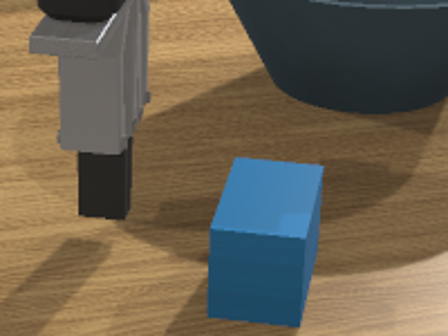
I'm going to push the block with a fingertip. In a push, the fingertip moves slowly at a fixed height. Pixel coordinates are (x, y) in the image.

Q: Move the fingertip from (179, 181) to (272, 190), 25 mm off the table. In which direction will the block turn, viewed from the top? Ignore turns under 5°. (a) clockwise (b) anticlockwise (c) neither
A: a
